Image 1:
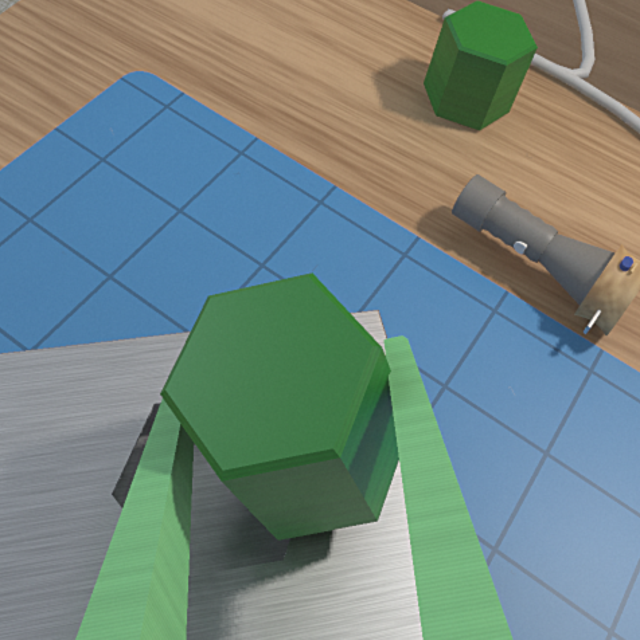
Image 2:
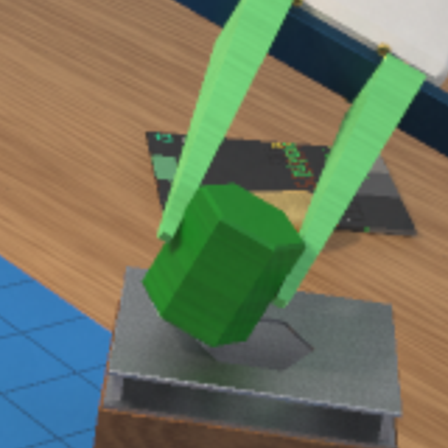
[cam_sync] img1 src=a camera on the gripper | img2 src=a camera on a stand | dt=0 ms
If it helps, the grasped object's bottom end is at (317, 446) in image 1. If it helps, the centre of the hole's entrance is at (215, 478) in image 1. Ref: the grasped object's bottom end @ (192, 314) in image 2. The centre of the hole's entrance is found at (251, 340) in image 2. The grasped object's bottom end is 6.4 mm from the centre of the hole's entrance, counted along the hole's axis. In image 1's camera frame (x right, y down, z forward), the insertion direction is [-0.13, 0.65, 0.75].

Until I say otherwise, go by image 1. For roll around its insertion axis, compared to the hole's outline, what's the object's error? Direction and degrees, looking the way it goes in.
Clockwise 5°

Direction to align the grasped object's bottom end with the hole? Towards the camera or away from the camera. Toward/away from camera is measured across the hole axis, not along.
Towards

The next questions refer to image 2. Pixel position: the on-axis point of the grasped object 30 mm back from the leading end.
(240, 237)

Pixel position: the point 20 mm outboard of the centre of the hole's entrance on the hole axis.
(261, 283)

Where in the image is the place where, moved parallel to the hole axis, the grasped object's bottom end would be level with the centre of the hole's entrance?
(189, 332)

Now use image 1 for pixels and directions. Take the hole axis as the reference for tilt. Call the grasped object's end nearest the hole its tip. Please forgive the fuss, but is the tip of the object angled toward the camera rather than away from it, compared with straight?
No

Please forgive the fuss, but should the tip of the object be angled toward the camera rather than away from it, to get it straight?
Yes

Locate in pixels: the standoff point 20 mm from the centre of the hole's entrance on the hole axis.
(223, 433)

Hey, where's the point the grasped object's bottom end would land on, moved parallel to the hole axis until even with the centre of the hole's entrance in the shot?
(312, 460)

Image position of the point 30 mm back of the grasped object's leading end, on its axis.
(280, 388)

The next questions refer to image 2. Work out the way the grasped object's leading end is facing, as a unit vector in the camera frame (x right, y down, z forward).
[-0.46, 0.79, 0.41]

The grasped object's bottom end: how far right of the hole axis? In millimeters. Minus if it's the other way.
-19.6
